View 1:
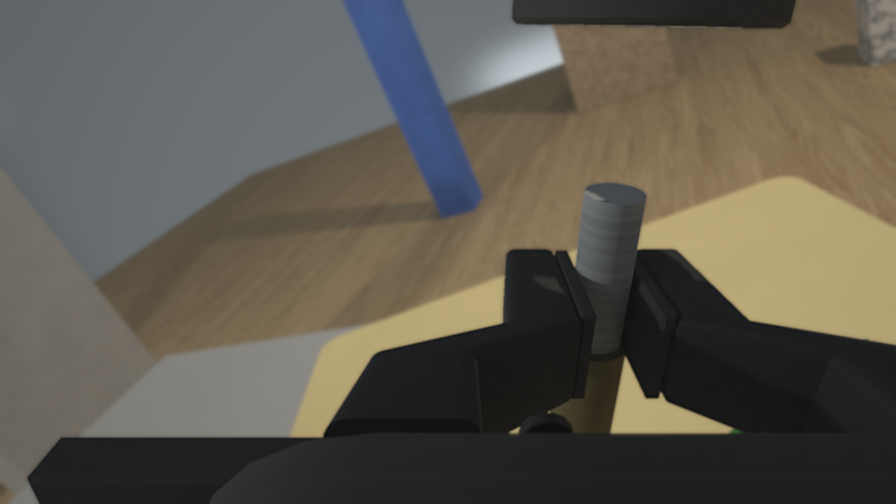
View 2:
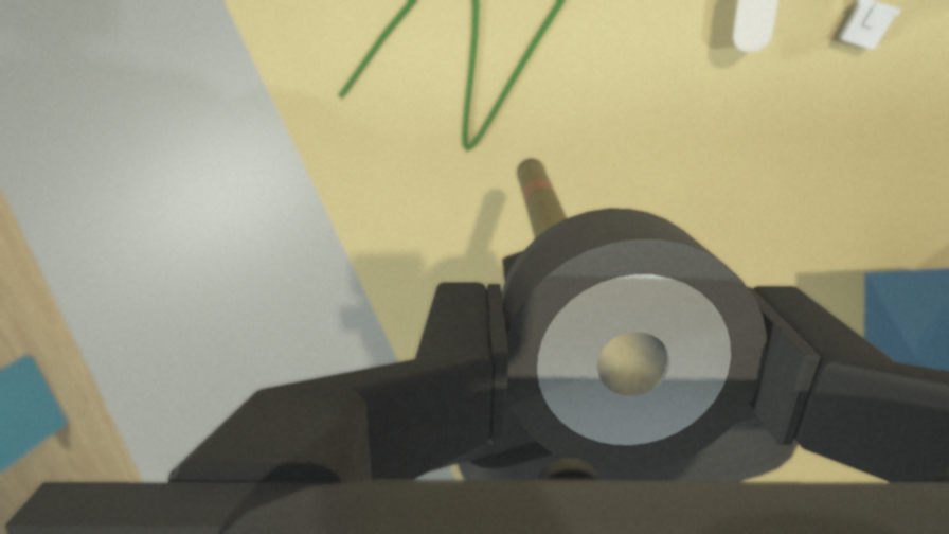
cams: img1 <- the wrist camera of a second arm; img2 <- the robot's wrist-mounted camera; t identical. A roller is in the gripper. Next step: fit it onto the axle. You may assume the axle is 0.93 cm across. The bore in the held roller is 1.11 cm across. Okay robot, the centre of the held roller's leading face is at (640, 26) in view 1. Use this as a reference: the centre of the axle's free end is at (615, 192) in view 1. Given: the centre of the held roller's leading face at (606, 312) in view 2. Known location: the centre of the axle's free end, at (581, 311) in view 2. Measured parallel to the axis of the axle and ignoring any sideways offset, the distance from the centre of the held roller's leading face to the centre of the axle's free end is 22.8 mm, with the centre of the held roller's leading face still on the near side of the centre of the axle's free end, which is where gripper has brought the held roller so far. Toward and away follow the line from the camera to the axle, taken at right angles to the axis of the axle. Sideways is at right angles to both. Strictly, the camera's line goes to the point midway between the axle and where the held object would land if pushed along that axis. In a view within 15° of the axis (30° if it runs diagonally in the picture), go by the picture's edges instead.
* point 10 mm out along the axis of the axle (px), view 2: (589, 334)
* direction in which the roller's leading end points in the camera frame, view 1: [-0.02, 0.92, 0.38]
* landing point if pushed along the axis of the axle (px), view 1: (619, 167)

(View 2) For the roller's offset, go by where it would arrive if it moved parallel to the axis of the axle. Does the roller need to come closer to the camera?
No.

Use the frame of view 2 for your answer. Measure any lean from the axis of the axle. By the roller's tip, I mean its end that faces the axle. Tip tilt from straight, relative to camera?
5° away from the camera.

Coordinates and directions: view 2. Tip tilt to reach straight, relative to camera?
5° toward the camera.
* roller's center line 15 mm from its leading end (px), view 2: (626, 351)
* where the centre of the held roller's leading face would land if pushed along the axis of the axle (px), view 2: (584, 261)

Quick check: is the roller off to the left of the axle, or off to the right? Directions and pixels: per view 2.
It's off to the right.

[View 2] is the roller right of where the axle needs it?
yes
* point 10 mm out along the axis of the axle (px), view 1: (625, 128)
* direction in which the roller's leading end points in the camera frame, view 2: [0.01, -0.34, 0.94]
